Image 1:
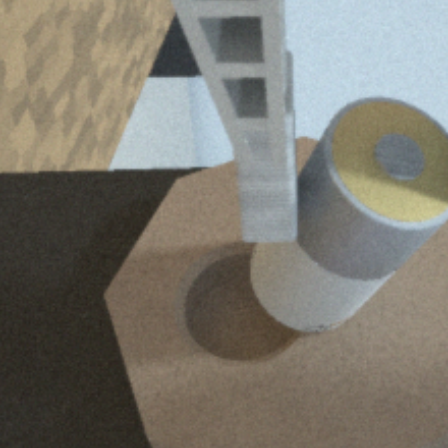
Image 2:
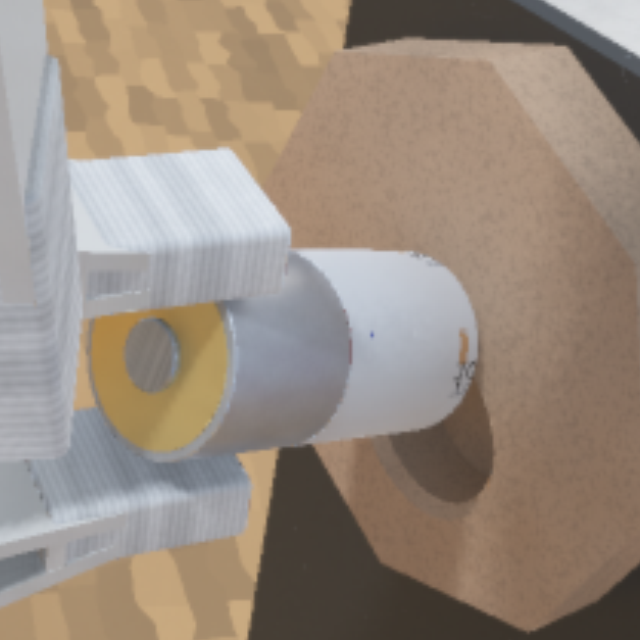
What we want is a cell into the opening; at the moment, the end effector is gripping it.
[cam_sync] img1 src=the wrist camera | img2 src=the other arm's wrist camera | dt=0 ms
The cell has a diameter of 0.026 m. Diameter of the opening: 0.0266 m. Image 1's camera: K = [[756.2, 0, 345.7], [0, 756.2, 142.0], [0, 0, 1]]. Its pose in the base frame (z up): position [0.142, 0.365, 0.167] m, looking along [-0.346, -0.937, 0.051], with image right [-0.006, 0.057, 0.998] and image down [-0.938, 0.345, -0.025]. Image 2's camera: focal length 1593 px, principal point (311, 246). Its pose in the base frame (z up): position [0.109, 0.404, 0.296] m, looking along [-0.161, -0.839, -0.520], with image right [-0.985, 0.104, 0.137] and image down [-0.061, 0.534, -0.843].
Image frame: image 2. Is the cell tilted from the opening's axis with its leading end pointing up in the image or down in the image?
Down
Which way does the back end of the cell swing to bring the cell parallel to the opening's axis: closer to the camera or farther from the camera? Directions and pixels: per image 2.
Farther
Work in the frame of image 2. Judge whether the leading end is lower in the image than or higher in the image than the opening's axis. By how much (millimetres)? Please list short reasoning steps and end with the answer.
Leading end at (404, 340), opening at (424, 421)
Gap along the axis ≈ 4.3 mm
Pushed straight in, it lands at (427, 333)
Its miss has a component of 82.4 px up in the image
Scale that way ≈ 6.79 px/mm
Offset = 82.4 / 6.79 = 12.1 mm
=> 12.1 mm higher
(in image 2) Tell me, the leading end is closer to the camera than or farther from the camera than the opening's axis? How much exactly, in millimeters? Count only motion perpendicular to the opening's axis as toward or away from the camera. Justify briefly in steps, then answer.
Image 2: leading end at (404, 340), opening at (424, 421)
Image 1: leading end at (307, 274), opening at (244, 299)
Let g be the gap along the axis, d the offset away from image 2's camera, and s the offset downward in image 2
s ≈ -12.1 mm
In image 2 it looks -1.3 mm out along the axis: 0.81 g + 0.58 d + 0.02 s = -1.3
In image 1 it looks 14.4 mm across the axis (right is positive): -0.58 d - 0.82 s = 14.4
Solving: g = 4.2 mm, d = -7.7 mm
=> 7.7 mm closer
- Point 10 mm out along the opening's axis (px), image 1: (240, 276)
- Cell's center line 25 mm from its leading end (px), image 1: (346, 224)
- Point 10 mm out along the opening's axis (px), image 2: (371, 439)
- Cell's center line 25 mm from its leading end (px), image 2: (291, 347)
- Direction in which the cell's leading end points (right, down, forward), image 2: [0.65, 0.01, 0.76]
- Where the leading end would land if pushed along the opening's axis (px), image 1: (307, 284)
